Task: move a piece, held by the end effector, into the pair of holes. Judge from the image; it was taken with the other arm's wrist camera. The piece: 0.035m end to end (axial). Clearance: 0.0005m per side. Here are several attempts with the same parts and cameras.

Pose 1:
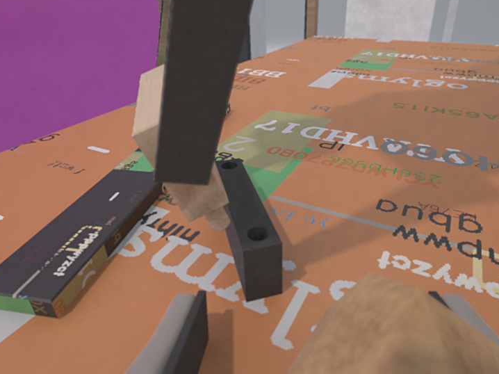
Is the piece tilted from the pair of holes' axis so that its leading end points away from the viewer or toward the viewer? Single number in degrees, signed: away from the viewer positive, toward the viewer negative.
2
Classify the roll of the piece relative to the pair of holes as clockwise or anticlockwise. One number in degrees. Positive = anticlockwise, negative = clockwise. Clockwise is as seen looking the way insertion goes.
0
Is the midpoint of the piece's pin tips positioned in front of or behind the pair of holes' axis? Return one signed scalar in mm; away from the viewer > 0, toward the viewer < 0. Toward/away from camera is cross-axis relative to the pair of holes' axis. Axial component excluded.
-1
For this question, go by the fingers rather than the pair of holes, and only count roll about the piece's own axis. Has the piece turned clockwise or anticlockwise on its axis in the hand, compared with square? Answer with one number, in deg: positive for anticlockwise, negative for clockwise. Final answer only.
0
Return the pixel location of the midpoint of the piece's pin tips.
(210, 186)
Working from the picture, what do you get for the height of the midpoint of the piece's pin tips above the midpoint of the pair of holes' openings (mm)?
5 mm

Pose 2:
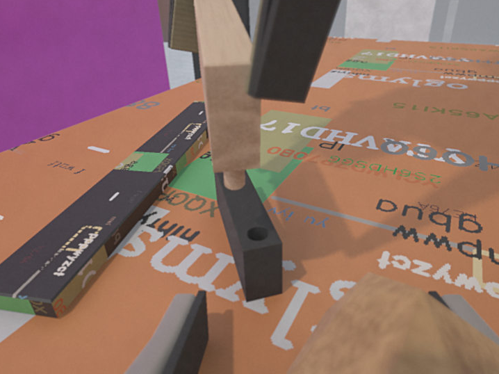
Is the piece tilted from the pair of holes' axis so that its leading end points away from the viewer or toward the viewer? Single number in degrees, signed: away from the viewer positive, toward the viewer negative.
11
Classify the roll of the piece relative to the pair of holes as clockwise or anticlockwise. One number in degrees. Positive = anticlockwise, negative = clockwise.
-5
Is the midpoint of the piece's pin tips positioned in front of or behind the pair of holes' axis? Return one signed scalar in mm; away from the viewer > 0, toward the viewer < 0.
-1
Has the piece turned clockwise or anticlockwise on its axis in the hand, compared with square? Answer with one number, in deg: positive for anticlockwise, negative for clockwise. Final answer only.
-16
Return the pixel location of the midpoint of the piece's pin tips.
(225, 138)
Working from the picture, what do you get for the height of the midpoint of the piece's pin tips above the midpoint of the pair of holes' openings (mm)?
21 mm

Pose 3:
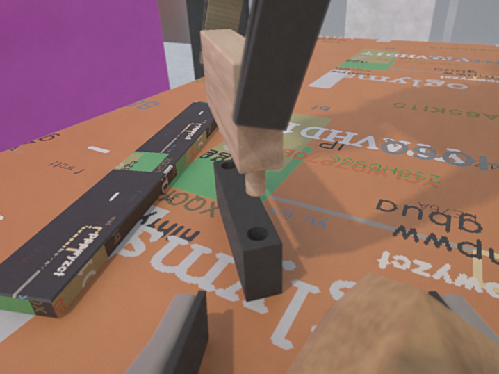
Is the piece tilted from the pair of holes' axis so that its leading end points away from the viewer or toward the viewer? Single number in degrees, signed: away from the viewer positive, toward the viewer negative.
0
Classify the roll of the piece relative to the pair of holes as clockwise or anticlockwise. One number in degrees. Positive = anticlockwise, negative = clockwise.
0
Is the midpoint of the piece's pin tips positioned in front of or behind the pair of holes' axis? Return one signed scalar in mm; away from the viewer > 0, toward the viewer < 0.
0
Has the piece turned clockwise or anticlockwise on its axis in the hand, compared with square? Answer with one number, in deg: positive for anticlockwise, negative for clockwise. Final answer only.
0
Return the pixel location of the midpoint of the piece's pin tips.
(239, 157)
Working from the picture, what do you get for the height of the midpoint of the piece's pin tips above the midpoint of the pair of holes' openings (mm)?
14 mm

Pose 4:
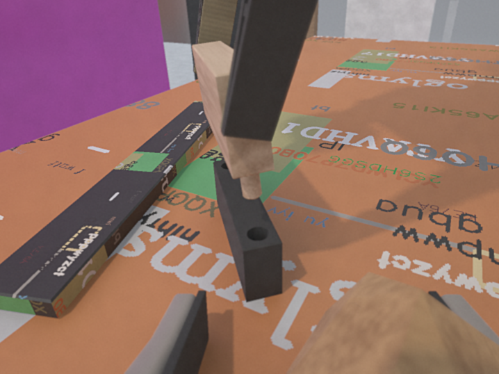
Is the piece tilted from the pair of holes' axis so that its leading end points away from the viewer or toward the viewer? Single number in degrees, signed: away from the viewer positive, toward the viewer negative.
-1
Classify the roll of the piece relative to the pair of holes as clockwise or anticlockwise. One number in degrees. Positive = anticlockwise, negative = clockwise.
0
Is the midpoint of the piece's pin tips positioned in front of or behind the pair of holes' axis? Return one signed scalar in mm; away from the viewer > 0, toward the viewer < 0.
3
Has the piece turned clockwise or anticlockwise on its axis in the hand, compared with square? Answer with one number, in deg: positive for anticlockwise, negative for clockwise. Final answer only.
0
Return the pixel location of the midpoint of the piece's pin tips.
(236, 163)
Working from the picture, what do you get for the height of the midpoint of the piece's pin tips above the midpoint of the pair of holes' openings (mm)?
10 mm

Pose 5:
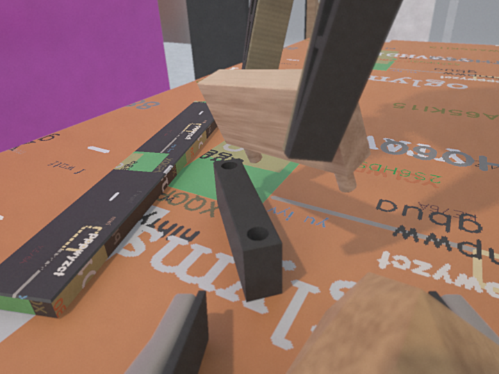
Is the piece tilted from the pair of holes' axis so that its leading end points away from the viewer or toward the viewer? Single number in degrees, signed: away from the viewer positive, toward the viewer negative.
5
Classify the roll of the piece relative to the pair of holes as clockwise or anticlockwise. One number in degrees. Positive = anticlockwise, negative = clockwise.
26
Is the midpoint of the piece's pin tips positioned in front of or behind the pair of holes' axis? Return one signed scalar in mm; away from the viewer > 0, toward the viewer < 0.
5
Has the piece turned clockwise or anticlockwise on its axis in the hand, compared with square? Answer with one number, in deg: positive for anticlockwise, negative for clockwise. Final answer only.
26
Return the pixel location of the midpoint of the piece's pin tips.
(296, 172)
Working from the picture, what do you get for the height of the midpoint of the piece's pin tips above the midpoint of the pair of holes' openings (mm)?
6 mm

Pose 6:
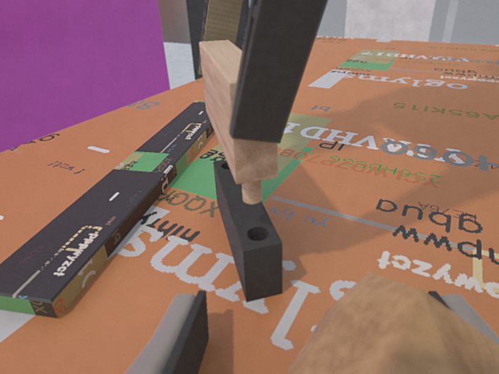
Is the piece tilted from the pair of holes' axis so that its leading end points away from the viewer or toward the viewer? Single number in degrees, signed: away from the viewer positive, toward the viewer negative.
0
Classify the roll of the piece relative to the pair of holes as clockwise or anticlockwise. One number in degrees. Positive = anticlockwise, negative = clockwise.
0
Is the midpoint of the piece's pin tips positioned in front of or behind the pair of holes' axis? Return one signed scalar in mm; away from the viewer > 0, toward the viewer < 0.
3
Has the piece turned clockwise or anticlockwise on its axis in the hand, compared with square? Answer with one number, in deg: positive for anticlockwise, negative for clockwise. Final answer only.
0
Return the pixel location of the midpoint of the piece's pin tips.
(236, 165)
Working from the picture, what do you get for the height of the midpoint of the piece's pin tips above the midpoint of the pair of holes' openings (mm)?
10 mm

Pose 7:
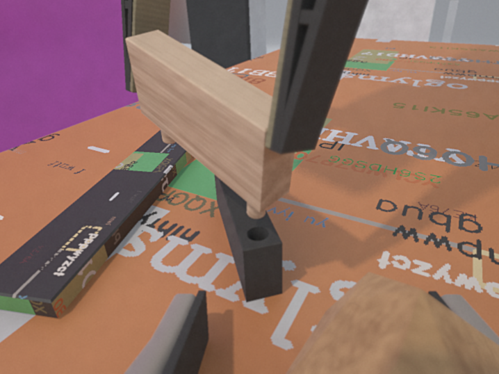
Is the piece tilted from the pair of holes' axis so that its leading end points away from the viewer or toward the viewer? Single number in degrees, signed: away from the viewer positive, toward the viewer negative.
15
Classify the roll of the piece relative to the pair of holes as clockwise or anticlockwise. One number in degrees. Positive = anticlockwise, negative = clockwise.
28
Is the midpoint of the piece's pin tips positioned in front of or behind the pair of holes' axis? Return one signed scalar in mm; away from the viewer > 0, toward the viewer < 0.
-1
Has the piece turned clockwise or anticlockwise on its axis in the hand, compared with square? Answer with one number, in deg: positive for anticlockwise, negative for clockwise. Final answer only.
-1
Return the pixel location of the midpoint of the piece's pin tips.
(209, 172)
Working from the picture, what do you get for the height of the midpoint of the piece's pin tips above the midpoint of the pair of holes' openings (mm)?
10 mm

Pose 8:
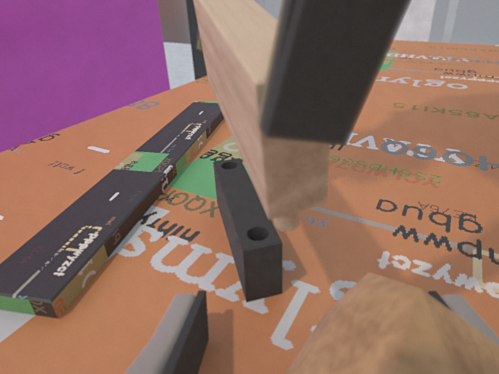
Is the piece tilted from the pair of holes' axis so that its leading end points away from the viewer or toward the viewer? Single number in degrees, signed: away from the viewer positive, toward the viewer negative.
11
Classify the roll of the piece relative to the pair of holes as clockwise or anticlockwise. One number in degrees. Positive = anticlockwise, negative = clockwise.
1
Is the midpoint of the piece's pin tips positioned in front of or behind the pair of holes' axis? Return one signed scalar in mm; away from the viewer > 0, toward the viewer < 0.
-23
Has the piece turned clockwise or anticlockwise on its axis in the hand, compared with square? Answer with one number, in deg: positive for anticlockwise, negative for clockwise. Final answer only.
-1
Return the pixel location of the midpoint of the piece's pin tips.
(256, 161)
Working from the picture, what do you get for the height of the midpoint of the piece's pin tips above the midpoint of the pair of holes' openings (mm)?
24 mm
